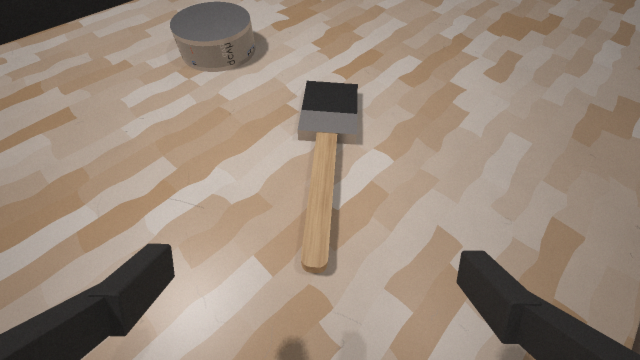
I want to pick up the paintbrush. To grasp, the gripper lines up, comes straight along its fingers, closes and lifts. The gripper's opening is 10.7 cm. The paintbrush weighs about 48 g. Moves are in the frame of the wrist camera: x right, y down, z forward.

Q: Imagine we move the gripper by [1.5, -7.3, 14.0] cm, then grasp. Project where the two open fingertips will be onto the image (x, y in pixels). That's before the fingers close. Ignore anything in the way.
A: [273, 130] and [398, 132]

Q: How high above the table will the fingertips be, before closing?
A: 1.7 cm

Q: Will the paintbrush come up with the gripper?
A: No

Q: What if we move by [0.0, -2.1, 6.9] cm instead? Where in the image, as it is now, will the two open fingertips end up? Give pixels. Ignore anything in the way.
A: [230, 194] and [404, 198]

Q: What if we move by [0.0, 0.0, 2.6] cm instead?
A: [202, 245] and [431, 250]

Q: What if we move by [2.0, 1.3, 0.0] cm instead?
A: [227, 295] and [511, 301]
